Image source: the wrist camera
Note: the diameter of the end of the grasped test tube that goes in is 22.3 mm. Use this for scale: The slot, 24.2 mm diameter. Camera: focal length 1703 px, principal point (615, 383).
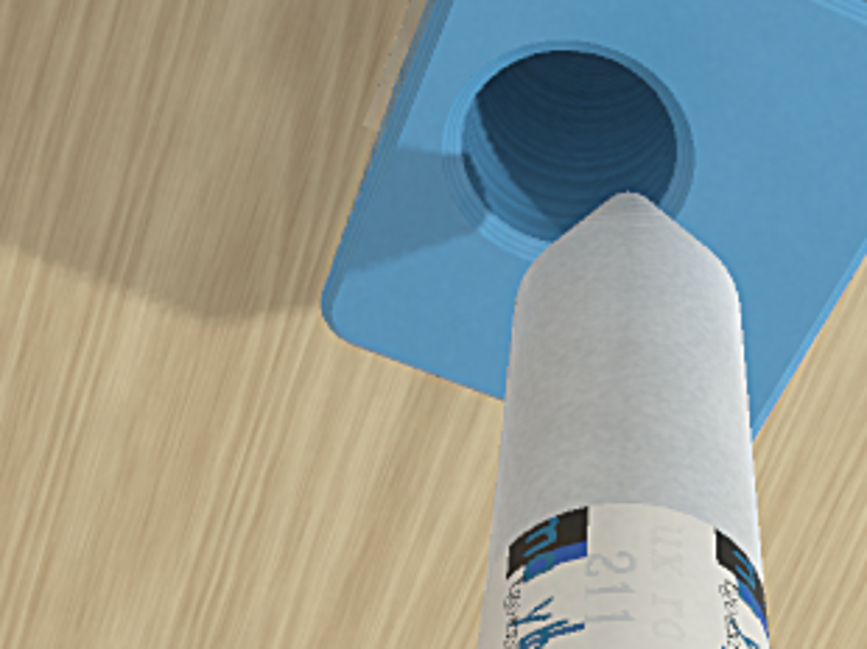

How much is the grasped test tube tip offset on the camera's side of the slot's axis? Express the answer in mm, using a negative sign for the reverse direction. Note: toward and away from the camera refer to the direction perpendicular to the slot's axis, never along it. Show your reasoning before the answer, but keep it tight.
Tip at (628, 214), slot at (567, 158)
Gap along the axis ≈ 7.0 mm
Pushed straight in, it lands at (630, 184)
Its miss has a component of 17.9 px farther from the camera
Scale that way ≈ 7.99 px/mm
Offset = 17.9 / 7.99 = 2.2 mm
Final answer: -2.2
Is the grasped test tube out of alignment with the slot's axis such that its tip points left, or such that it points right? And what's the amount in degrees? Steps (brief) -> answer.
Tip at (628, 214)
50 mm back along its center line: (625, 514)
If it were straight, that would be at (606, 504)
The difference has a component of 19.6 px right
At about 11.82 px/mm, that's 19.6 / 11.82 = 1.7 mm
Its rear end leans asin(1.7 / 50) = 2° that way, so its tip points left
Final answer: 2° left
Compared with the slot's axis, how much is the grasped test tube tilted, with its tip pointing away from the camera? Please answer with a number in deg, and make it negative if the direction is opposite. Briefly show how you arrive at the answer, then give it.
If it were straight, the grasped test tube would be seen about 29° from end-on
It's seen about 30° from end-on
Its rear end leans 30 - 29 = 1° farther from the camera, so its tip points closer to the camera
Final answer: -1
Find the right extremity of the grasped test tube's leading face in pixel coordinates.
(653, 217)
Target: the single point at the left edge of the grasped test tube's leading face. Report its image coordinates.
(602, 212)
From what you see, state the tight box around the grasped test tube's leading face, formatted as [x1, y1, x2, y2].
[602, 192, 654, 236]
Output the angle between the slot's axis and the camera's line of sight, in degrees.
28
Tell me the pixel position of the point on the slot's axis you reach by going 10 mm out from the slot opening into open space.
(561, 202)
